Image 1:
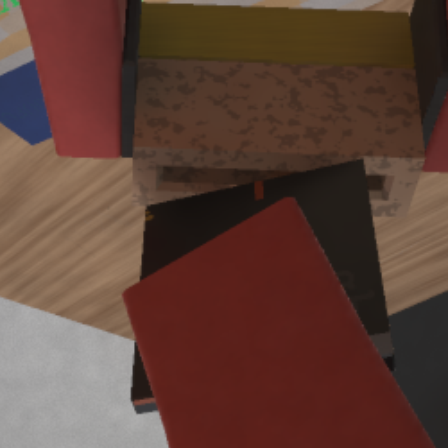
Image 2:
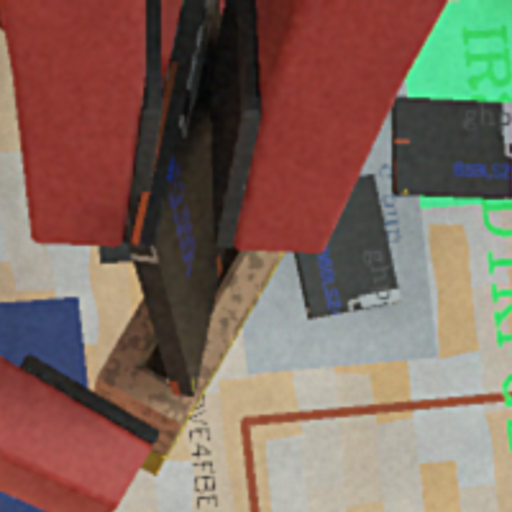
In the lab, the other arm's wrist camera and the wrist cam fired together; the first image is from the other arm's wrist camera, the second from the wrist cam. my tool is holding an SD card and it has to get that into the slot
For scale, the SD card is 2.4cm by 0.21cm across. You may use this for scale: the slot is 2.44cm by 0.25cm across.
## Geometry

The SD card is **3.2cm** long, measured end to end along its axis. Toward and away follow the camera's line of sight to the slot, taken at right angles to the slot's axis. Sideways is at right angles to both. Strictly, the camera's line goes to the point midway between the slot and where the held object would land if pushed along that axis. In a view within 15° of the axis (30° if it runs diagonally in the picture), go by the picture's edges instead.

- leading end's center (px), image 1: (253, 189)
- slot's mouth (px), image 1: (273, 183)
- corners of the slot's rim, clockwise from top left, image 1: (163, 170), (387, 179), (382, 195), (162, 186)
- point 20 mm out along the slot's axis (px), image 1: (276, 329)
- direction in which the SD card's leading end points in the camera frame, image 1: [0.07, -0.71, 0.70]
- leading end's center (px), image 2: (208, 279)
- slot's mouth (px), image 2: (217, 264)
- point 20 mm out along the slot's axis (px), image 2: (249, 183)
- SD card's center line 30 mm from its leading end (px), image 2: (175, 118)
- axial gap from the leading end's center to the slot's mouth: 1.0 mm
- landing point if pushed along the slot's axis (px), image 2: (207, 283)
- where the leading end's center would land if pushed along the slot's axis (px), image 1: (253, 182)
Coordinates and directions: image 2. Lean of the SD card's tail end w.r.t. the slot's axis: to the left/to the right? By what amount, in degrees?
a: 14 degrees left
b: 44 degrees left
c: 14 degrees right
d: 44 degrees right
a
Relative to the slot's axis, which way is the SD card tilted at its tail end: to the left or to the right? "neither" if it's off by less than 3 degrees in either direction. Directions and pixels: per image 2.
left
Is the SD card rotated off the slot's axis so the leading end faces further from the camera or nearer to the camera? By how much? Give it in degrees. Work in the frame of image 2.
nearer, 1 degree
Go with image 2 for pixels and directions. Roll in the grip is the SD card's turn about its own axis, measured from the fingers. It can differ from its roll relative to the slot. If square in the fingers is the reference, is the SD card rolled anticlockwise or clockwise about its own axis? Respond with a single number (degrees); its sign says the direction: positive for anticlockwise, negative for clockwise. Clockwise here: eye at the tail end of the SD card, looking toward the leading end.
-11
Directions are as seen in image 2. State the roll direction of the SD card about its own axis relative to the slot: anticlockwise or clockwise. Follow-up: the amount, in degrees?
anticlockwise, 18 degrees
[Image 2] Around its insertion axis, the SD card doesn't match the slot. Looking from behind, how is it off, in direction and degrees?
Counter-clockwise by 18°
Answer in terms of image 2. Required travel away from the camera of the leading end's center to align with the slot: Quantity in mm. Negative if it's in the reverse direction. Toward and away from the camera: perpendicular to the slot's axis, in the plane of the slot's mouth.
+2.1
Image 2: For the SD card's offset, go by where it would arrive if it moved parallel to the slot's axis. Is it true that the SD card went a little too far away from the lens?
No
